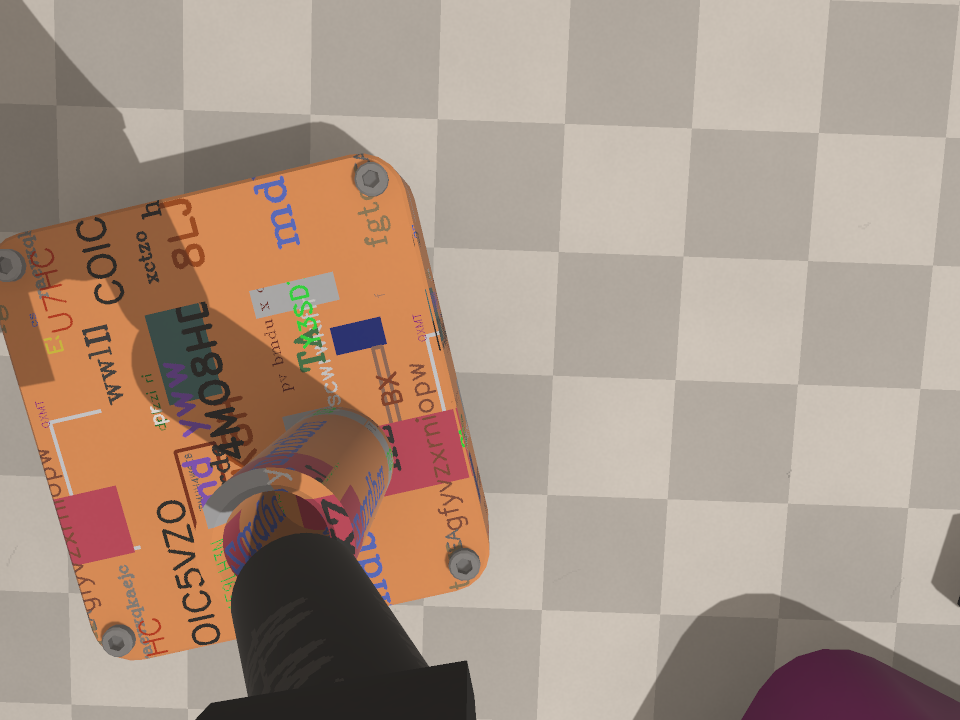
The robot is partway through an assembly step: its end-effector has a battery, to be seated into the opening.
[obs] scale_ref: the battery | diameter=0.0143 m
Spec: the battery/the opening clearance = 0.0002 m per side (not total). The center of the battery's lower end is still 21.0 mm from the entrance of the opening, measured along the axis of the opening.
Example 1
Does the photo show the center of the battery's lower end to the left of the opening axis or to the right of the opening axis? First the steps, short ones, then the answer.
Tip at x=299, y=596, opening at x=274, y=546
Gap along the axis ≈ 21.0 mm
Pushed straight in, it lands at x=334, y=532
Its miss has a component of 60.7 px right
Scale that way ≈ 7.41 px/mm
Offset = 60.7 / 7.41 = 8.2 mm
Answer: right
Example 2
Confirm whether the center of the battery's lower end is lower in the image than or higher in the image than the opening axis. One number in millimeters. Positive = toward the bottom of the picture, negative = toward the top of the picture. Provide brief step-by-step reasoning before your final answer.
Tip at x=299, y=596, opening at x=274, y=546
Gap along the axis ≈ 21.0 mm
Pushed straight in, it lands at x=334, y=532
Its miss has a component of 14.2 px toward the top of the picture
Scale that way ≈ 7.18 px/mm
Offset = 14.2 / 7.18 = 2.0 mm
Answer: -2.0
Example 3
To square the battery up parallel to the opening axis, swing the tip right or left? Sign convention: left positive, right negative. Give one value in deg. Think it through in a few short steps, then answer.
Tip at x=299, y=596
10 mm back along its center line: x=315, y=634
If it were straight, that would be at x=275, y=638
The difference has a component of 38.6 px right
At about 10.37 px/mm, that's 38.6 / 10.37 = 3.7 mm
Its back end leans asin(3.7 / 10) = 22° that way, so its tip points left
Answer: -22
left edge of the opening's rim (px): x=220, y=546
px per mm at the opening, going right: 7.4
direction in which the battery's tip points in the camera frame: [-0.37, -0.10, 0.92]
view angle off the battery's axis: 24°
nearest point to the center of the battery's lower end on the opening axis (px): x=224, y=613
